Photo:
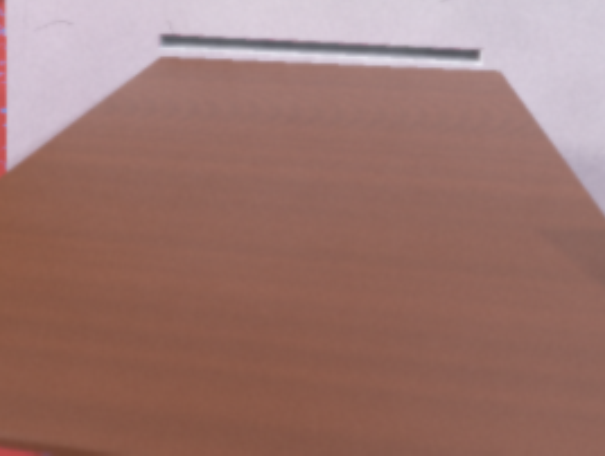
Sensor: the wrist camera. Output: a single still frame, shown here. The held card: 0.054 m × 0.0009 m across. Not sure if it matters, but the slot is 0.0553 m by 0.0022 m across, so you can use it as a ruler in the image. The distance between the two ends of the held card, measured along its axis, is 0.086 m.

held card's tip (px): [324, 65]
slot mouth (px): [318, 49]
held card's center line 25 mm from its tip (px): [311, 109]
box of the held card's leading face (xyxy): [169, 56, 490, 75]
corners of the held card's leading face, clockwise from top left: [169, 56], [490, 70], [490, 75], [169, 61]
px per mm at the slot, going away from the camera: 5.6
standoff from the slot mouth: 9.4 mm
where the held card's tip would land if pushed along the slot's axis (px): [321, 48]
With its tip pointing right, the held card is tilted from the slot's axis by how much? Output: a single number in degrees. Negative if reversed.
5
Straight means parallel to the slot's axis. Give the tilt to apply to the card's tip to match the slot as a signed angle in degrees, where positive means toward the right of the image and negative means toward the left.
-5°
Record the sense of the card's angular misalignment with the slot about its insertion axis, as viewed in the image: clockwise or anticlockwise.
anticlockwise
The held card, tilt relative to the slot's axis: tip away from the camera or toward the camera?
away
